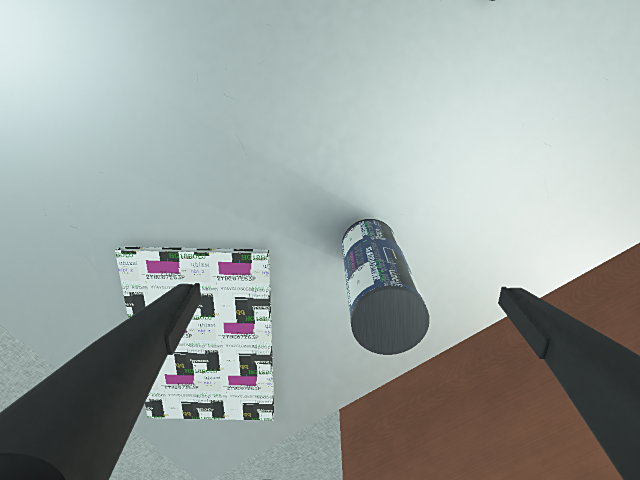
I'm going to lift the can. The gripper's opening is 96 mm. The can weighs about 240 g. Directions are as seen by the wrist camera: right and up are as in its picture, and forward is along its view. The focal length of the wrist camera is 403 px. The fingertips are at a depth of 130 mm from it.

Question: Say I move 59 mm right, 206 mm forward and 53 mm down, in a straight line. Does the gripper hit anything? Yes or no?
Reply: No

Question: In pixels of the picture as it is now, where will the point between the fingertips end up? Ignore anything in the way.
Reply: (402, 323)
